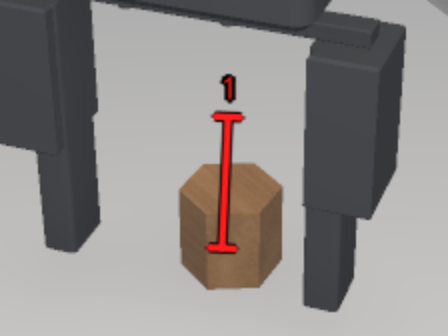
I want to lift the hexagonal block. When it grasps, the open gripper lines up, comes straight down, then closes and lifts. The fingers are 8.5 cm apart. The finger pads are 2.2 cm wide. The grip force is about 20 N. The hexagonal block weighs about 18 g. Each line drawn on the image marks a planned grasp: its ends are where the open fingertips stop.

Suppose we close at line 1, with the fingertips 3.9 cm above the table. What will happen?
The fingers miss it, and close on air.
